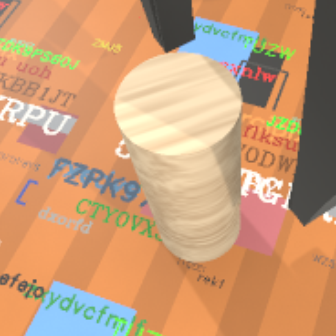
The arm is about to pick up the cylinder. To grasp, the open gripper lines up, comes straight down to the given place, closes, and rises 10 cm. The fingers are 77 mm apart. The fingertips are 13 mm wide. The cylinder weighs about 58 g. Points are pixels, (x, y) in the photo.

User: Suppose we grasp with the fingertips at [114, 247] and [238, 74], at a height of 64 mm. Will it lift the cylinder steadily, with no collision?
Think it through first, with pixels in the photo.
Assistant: Way in: clear.
The fingers overlap it by 27 mm from their tips.
Width at the pads: 36 mm
Once gripped, the pads press on it head-on.
Weight: about 58 g
Center of mass: [191, 175], 1 mm horizontally from the middle of where it's gripped
The pads can hold that.
Answer: Yes.
